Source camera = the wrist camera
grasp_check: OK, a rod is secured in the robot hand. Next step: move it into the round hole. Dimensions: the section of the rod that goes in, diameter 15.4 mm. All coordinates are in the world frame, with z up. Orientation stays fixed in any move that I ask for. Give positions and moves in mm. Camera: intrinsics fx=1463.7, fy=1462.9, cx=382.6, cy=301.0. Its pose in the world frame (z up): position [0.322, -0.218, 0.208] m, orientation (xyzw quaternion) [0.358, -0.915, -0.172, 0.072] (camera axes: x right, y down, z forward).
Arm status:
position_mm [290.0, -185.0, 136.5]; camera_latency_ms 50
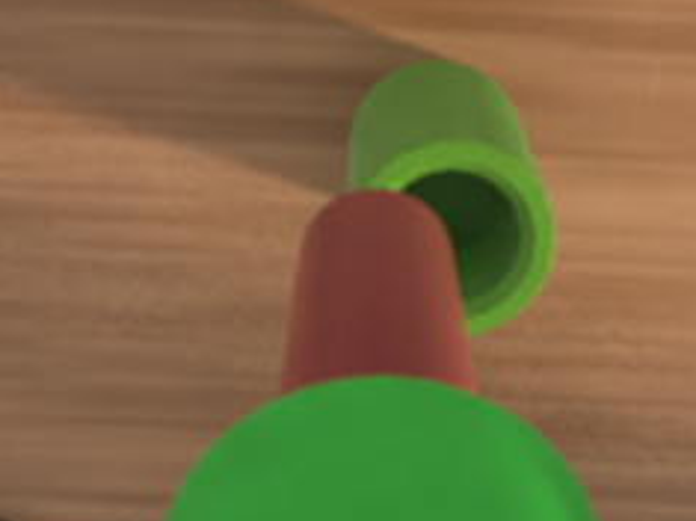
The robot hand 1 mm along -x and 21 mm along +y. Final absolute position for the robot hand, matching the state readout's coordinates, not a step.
[289.0, -164.0, 136.5]
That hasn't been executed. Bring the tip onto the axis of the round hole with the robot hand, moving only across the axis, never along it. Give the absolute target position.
[278.5, -185.9, 136.5]
